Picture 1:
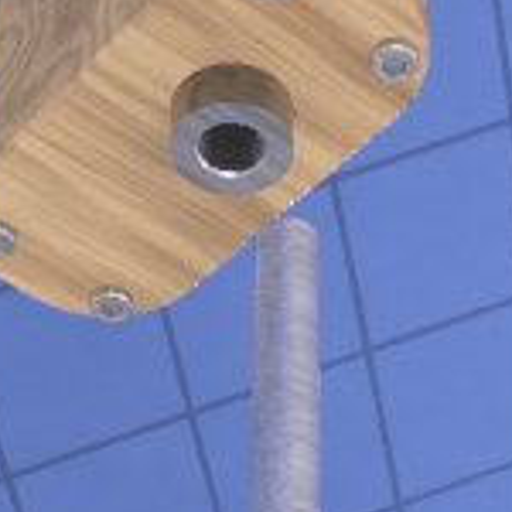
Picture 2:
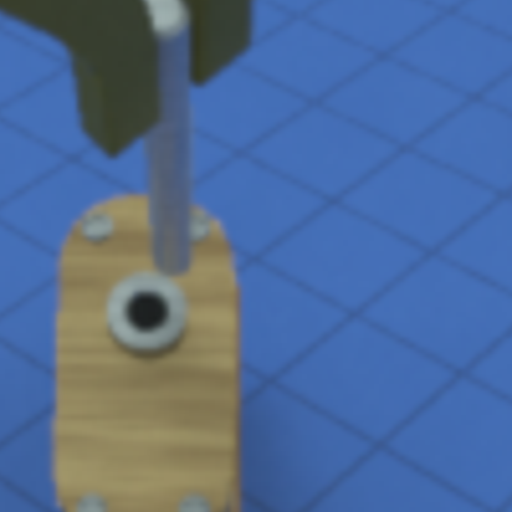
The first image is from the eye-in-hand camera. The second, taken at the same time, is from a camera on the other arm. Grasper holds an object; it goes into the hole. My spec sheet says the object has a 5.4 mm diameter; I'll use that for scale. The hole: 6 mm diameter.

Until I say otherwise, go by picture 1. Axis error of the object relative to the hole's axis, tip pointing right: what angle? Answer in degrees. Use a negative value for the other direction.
0.2

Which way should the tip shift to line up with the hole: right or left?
Left

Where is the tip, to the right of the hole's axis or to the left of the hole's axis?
Right
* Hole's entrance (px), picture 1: (231, 150)
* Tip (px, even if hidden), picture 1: (287, 233)
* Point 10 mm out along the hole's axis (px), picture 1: (229, 231)
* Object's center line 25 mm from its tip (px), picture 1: (286, 463)
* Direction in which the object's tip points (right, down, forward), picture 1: [-0.01, -0.81, 0.58]
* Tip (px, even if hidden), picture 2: (172, 259)
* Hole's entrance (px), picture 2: (147, 310)
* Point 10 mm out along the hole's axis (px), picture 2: (145, 285)
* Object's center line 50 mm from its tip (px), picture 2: (164, 88)
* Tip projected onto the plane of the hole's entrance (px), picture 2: (173, 287)
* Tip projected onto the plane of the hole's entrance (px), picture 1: (287, 148)
